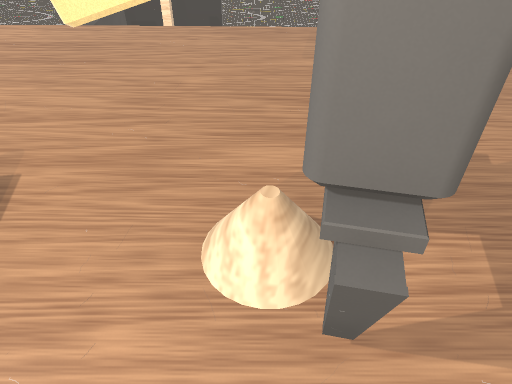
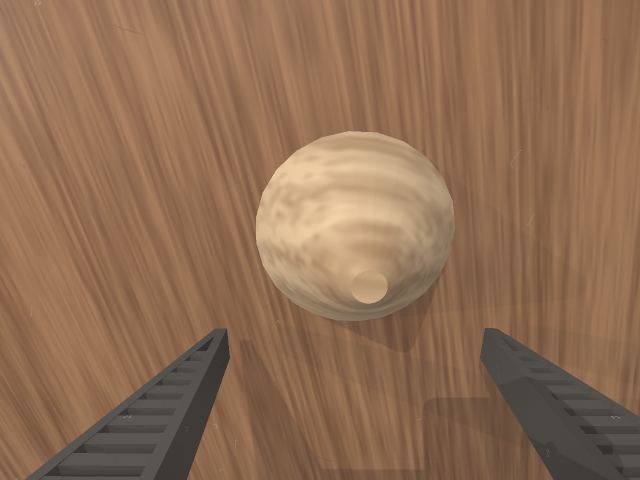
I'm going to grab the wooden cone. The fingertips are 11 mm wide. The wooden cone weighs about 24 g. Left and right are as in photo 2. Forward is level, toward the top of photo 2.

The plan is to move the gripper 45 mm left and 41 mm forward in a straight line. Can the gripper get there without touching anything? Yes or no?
No
